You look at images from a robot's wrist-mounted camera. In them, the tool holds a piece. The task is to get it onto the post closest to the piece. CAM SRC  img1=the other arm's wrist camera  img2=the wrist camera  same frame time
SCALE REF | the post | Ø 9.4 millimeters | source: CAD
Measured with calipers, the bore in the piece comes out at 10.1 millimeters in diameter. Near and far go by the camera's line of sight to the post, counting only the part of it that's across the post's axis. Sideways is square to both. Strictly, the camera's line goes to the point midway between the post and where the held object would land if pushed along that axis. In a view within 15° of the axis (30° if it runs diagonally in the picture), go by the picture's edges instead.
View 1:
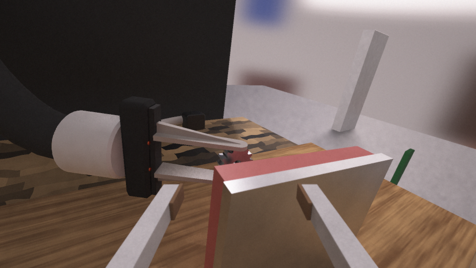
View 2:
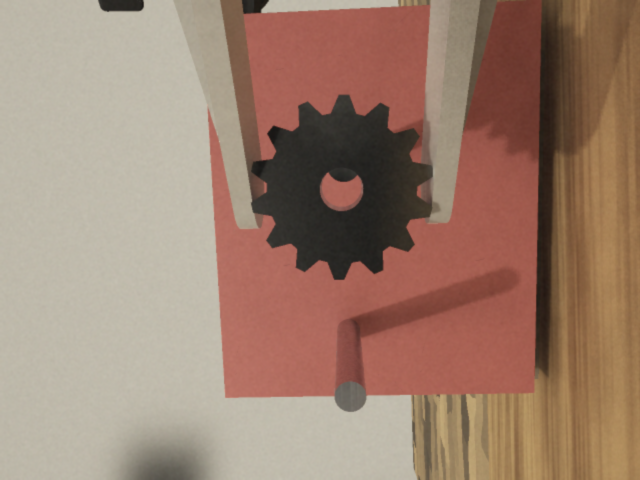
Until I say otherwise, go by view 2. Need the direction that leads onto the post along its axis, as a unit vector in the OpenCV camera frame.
[0.04, -0.14, 0.99]

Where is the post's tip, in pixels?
(343, 165)

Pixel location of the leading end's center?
(341, 187)

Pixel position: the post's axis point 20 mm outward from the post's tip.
(343, 165)

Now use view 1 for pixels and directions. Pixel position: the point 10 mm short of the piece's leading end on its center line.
(233, 159)

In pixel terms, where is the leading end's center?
(237, 163)

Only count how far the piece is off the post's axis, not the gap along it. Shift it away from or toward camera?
Toward

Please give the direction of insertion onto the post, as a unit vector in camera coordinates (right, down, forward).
[0.45, 0.40, -0.80]

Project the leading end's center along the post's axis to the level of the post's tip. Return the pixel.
(241, 168)

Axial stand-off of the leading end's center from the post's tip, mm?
11 mm

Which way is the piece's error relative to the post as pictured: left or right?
Right

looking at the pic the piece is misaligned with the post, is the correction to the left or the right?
to the left

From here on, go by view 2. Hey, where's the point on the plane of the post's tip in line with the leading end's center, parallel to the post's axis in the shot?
(341, 185)

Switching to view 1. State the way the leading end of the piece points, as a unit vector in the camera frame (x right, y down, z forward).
[0.45, 0.40, -0.80]

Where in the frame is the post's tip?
(237, 169)

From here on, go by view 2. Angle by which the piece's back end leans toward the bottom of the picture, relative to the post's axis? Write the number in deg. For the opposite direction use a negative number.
0
